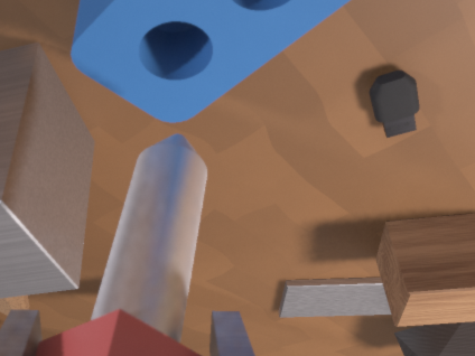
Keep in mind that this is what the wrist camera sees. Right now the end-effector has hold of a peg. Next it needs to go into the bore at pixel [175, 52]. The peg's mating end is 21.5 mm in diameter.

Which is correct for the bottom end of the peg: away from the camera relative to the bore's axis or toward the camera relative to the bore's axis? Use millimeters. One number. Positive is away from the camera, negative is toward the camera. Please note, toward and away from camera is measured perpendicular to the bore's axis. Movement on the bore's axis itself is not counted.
21
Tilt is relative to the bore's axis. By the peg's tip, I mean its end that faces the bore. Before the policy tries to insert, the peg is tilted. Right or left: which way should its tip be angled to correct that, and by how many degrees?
Left, 10 degrees
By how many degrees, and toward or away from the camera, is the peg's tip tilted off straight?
5 degrees, away from the camera.
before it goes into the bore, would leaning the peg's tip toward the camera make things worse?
no
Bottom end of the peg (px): (178, 139)
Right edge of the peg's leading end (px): (186, 140)
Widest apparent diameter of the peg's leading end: 16 px
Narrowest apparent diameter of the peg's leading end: 12 px
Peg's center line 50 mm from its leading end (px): (147, 276)
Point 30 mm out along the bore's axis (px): (177, 123)
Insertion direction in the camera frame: [0.00, -0.77, 0.63]
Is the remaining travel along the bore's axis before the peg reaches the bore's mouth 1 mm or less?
No
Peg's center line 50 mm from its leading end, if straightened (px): (182, 286)
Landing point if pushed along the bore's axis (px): (177, 102)
